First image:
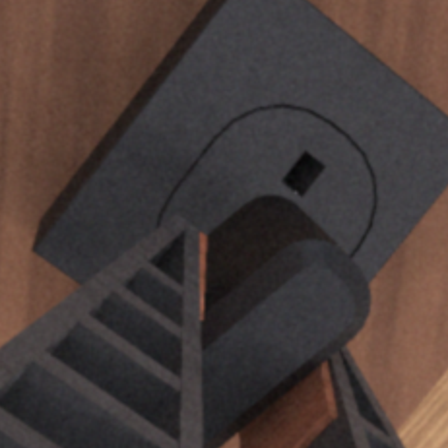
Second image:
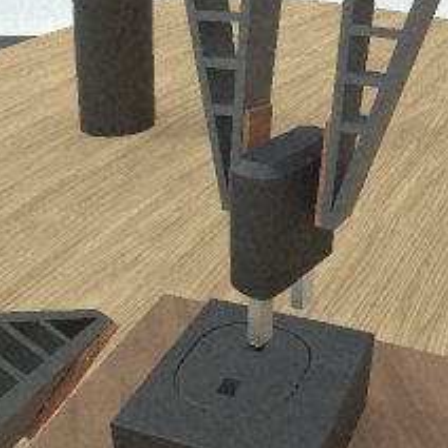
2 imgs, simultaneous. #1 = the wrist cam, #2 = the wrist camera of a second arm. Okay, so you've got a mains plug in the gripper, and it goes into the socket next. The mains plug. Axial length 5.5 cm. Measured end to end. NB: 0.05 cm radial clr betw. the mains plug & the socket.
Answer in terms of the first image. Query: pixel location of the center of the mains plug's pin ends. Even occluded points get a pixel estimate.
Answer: (203, 260)
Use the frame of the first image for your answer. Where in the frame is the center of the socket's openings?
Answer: (266, 220)
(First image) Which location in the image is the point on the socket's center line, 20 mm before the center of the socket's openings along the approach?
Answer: (284, 245)
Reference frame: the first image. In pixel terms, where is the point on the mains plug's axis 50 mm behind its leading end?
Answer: (241, 350)
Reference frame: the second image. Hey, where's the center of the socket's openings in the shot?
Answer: (244, 364)
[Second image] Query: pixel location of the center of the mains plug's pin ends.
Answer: (281, 322)
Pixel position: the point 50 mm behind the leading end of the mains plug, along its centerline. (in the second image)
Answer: (287, 160)
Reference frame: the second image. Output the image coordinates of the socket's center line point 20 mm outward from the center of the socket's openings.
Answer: (244, 305)
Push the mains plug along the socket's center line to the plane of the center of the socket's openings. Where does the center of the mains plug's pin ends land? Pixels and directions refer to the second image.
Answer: (280, 347)
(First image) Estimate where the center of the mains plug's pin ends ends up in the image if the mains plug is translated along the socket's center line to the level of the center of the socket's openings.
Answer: (199, 248)
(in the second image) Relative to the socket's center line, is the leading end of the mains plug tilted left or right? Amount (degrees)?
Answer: 0 degrees
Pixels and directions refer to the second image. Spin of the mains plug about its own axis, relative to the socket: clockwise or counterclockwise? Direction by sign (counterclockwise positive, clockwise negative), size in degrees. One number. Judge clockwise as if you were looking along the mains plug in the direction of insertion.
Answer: -13
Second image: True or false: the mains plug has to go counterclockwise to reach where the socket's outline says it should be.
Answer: True.
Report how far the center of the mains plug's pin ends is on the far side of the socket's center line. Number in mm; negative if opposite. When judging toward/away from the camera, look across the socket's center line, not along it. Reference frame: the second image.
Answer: +8.7
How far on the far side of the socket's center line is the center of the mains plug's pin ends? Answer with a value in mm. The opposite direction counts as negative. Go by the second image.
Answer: +8.7
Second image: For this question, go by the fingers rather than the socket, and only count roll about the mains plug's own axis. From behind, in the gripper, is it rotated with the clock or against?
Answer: with
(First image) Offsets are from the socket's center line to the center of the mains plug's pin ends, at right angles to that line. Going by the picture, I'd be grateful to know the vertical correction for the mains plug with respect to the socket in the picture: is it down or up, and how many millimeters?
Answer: Up, 5.0 mm
